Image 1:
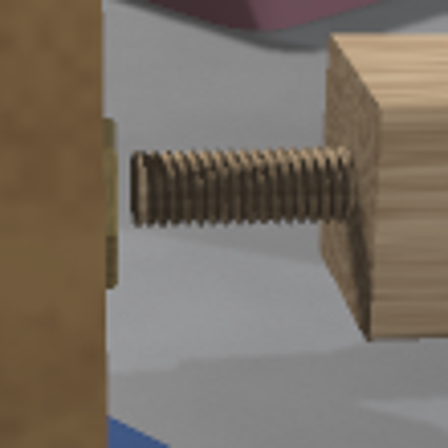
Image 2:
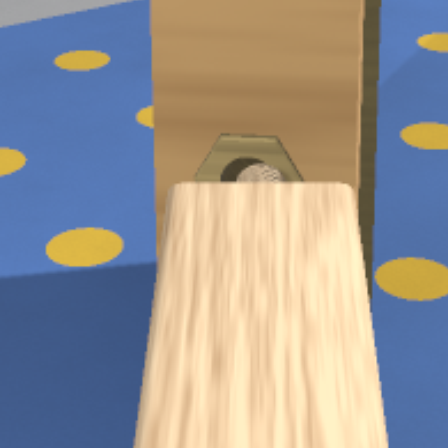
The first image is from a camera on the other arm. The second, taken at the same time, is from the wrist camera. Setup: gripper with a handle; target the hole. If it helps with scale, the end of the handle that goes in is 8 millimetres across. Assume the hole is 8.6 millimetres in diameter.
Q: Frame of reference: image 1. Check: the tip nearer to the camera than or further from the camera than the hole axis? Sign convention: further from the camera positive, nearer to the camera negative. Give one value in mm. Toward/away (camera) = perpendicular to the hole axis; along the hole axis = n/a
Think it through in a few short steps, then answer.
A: Image 1: tip at (134, 189), hole at (116, 202)
Image 2: tip at (261, 186), hole at (248, 182)
Let g be the gap along the axis, d the offset away from image 1's camera, and s the offset downward in image 1
s ≈ -1.2 mm
In image 1 it looks 1.7 mm out along the axis: 1.0 g - 0.02 d = 1.7
In image 2 it looks 2.0 mm across the axis (right is positive): 0.99 d - 0.16 s = 2.0
Solving: g = 1.7 mm, d = 1.8 mm
=> 1.8

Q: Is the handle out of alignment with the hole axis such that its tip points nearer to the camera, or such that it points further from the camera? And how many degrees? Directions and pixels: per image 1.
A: 6° nearer

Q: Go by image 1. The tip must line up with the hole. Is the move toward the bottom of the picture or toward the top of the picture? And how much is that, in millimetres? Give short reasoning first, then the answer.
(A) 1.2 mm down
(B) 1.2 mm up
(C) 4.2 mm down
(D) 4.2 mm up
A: Tip at (134, 189), hole at (116, 202)
Gap along the axis ≈ 1.8 mm
Pushed straight in, it lands at (116, 190)
Its miss has a component of 12.4 px toward the top of the picture
Scale that way ≈ 10.12 px/mm
Offset = 12.4 / 10.12 = 1.2 mm
=> A
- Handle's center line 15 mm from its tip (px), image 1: (282, 185)
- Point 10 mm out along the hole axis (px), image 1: (217, 200)
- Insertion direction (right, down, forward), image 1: [-1.00, 0.02, -0.04]
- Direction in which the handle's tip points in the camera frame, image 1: [-0.99, 0.02, -0.14]
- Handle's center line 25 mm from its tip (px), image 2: (261, 278)
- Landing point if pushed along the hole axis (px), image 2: (262, 180)

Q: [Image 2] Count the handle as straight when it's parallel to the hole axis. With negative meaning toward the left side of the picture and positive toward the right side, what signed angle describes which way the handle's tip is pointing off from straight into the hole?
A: -6°

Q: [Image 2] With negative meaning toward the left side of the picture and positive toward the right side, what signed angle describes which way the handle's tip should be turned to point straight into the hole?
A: +6°
